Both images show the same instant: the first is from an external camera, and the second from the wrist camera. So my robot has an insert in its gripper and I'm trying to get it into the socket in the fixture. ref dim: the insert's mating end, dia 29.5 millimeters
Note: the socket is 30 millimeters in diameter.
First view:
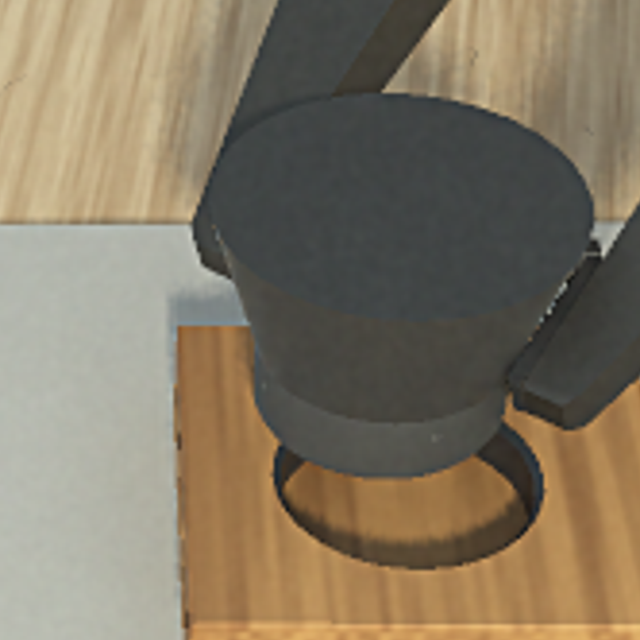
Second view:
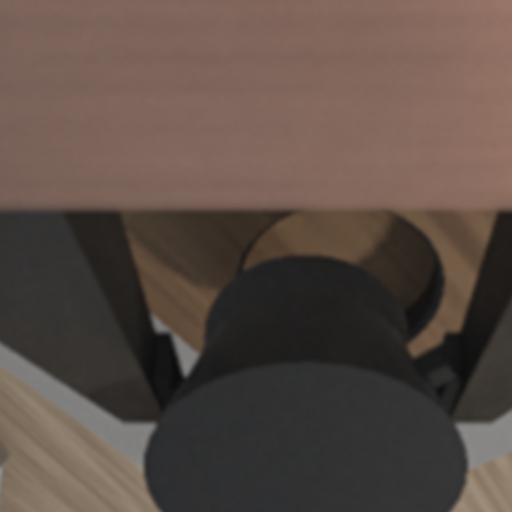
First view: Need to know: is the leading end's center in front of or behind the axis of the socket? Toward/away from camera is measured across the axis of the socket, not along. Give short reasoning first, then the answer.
The first view: leading end at (377, 399), socket at (407, 476)
The second view: leading end at (305, 330), socket at (339, 289)
Let g be the gap along the axis, d the offset away from the first view's camera, and s the offset to the right in the first view
s ≈ -4.6 mm
In the first view it looks 8.5 mm out along the axis: 0.75 g + 0.66 d + 0.01 s = 8.5
In the second view it looks 5.6 mm out along the axis: 0.65 g - 0.69 d - 0.32 s = 5.6
Solving: g = 9.1 mm, d = 2.6 mm
Answer: behind

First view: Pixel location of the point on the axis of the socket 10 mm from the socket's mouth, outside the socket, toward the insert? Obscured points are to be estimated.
(416, 411)

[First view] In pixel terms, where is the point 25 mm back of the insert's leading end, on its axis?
(397, 224)

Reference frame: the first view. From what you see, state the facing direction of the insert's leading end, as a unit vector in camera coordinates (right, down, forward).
[0.02, 0.70, 0.71]

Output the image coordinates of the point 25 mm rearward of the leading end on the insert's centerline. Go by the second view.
(305, 460)

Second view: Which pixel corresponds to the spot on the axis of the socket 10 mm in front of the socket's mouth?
(341, 335)

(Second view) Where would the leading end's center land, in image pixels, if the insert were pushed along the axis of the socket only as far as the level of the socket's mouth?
(305, 289)

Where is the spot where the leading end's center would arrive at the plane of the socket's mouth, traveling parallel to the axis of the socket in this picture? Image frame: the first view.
(371, 458)

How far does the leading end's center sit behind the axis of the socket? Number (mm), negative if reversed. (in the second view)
-0.2

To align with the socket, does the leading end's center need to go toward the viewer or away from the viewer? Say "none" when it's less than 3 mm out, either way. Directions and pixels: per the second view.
none
